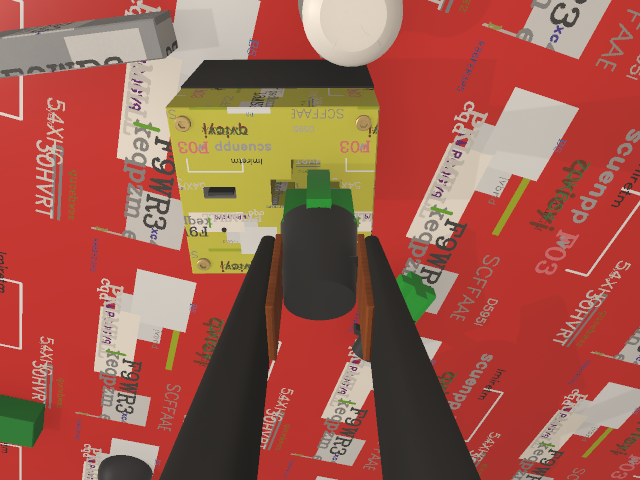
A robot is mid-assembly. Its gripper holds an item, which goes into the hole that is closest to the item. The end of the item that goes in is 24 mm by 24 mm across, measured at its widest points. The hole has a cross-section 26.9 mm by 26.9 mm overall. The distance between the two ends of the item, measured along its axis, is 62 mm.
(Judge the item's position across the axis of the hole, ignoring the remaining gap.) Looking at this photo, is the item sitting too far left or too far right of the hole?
It's sitting too far right.

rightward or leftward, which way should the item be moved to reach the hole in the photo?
leftward
